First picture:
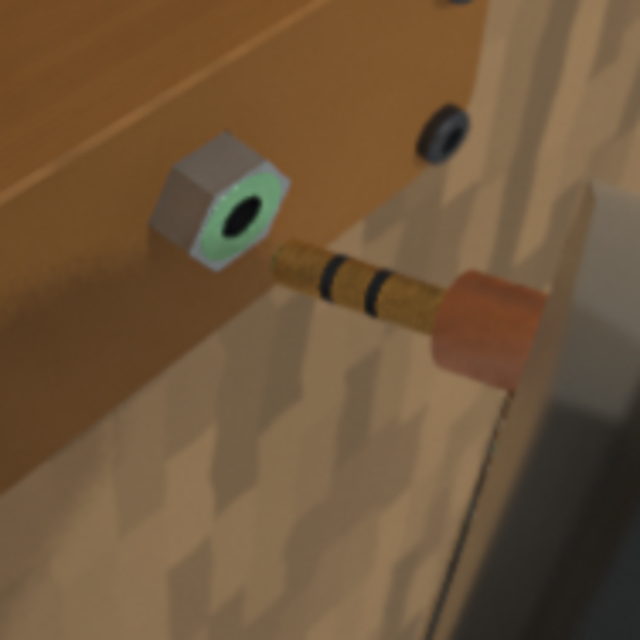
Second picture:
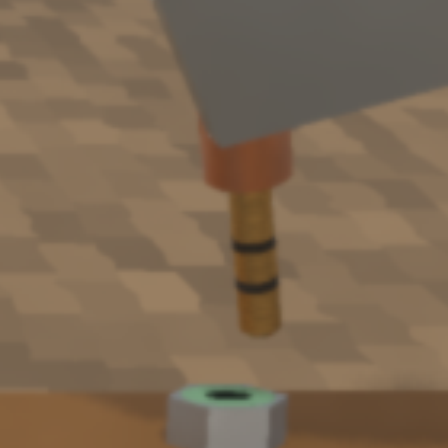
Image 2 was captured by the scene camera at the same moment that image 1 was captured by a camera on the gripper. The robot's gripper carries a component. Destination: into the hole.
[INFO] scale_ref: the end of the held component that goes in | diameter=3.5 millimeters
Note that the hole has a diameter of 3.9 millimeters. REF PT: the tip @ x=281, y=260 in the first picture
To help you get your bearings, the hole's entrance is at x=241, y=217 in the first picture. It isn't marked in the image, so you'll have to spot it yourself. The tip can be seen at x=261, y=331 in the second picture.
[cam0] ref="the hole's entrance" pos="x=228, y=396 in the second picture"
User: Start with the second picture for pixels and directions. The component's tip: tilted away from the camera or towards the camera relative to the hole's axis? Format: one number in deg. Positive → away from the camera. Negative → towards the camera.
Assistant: 16
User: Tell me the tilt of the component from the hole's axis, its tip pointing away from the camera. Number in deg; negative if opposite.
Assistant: 16
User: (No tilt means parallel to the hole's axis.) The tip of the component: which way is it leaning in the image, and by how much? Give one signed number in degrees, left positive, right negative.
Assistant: -7°
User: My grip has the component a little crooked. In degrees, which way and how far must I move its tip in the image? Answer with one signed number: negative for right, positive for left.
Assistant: 7°
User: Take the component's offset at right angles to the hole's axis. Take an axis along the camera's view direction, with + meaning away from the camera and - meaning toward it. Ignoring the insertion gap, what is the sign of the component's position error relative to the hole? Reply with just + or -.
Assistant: -
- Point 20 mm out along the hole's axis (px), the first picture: x=456, y=374
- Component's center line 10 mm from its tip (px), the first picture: x=407, y=302
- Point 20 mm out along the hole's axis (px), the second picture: x=241, y=152
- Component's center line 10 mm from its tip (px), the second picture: x=252, y=219
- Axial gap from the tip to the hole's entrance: 6 mm
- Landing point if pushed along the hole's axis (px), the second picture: x=257, y=400
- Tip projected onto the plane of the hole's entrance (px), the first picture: x=220, y=215
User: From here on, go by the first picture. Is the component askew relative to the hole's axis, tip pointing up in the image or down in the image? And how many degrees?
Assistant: 16 deg down
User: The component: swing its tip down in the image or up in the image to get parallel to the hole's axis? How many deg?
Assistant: 16 deg up
